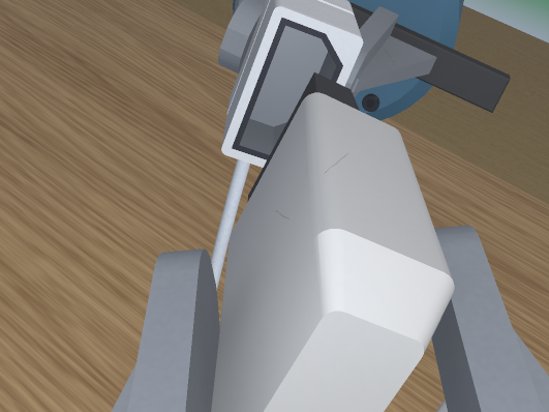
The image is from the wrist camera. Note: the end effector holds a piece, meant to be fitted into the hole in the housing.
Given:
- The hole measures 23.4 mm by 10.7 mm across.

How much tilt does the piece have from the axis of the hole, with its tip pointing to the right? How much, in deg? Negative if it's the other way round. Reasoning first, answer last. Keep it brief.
Tip at [309, 148]
50 mm back along its center line: [328, 363]
If it were straight, that would be at [328, 363]
The difference has a component of 0.0 px to the left
At about 10.27 px/mm, that's 0.0 / 10.27 = 0.0 mm
Its rear end leans asin(0.0 / 50) = 0° that way
So: 0

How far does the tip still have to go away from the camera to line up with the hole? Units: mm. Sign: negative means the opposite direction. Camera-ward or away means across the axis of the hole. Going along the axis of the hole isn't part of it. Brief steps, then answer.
Tip at [309, 148], hole at [290, 97]
Gap along the axis ≈ 16.7 mm
Pushed straight in, it lands at [306, 108]
Its miss has a component of 12.0 px further from the camera
Scale that way ≈ 5.34 px/mm
Offset = 12.0 / 5.34 = 2.2 mm
So: -2.2

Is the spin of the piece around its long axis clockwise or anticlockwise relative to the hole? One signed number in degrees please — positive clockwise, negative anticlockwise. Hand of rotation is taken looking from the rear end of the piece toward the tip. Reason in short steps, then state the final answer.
Across its tip, its midline runs from [280, 135] to [338, 161]
Matched to the hole, that would run from [278, 137] to [340, 158]
So it's rolled about 6° clockwise
So: 6

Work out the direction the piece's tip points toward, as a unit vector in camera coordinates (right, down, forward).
[-0.07, -0.44, 0.90]

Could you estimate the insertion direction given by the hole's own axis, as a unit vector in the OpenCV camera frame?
[-0.07, -0.44, 0.90]
